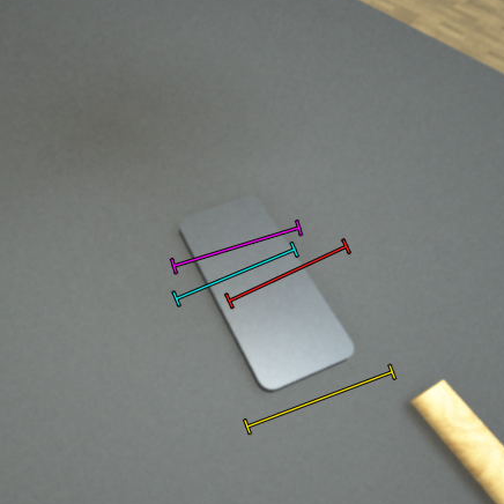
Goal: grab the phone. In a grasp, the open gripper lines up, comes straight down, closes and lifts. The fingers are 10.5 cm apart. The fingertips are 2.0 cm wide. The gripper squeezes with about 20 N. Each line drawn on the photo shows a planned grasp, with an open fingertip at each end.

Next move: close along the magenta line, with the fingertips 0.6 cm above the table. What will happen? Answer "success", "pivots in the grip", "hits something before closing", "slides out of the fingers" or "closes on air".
success
